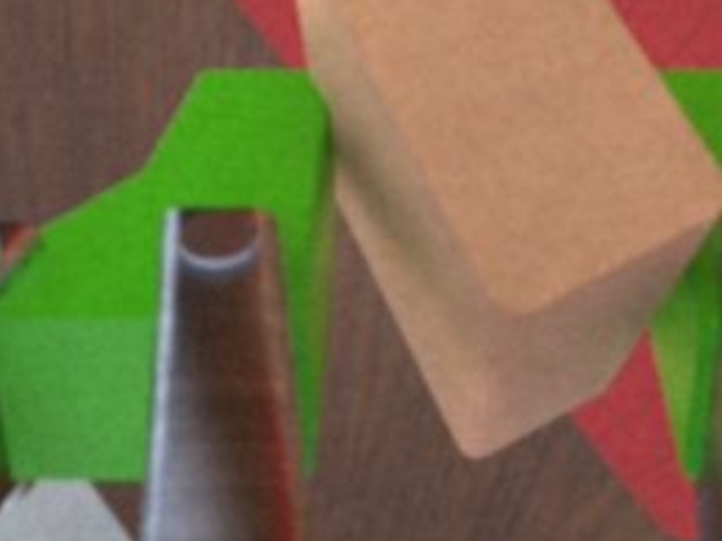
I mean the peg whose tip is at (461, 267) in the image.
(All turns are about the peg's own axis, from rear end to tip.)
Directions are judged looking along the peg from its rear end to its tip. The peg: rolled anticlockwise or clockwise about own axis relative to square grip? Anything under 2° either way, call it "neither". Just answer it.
Anticlockwise

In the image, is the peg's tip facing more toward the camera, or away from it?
Away

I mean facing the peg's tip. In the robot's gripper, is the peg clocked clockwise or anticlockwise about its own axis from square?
Clockwise

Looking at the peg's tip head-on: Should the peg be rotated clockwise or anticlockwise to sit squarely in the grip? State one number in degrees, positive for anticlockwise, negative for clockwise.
+27
